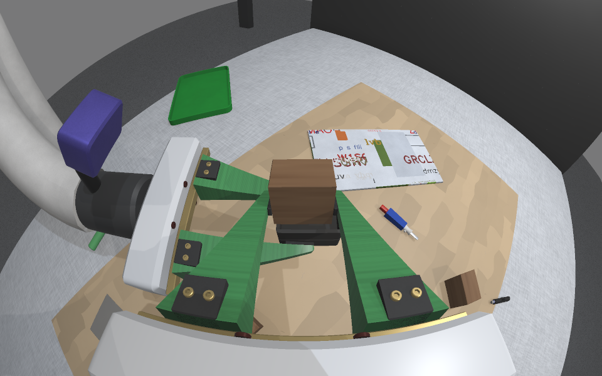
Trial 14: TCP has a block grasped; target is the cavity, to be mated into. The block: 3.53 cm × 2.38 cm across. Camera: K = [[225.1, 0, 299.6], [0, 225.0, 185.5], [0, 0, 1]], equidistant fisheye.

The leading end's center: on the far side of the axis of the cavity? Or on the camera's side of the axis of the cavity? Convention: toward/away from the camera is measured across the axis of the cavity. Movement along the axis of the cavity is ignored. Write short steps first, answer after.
Leading end at (302, 209), cavity at (309, 210)
Gap along the axis ≈ 4.9 mm
Pushed straight in, it lands at (302, 213)
Its miss has a component of 3.0 px towards the camera
Scale that way ≈ 1.33 px/mm
Offset = 3.0 / 1.33 = 2.3 mm
Answer: camera's side

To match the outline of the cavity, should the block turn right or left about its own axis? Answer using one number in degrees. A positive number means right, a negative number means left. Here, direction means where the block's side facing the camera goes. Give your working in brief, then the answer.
Across its leading end, its midline runs from (276, 209) to (329, 209)
Matched to the cavity, that would run from (276, 209) to (329, 209)
So it's rolled about 0°
Answer: 0

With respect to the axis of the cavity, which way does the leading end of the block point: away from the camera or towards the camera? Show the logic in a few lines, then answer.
If it were straight, the block would be seen about 28° from end-on
It's seen about 41° from end-on
Its tail end leans 41 - 28 = 13° away from the camera, so its leading end points towards the camera
Answer: towards
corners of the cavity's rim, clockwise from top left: (281, 193), (337, 193), (340, 229), (279, 229)
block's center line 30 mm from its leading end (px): (302, 174)
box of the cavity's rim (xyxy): [279, 193, 340, 229]
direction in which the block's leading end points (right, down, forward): [0.02, 0.73, 0.68]
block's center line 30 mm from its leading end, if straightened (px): (302, 183)
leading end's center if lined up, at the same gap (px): (310, 207)
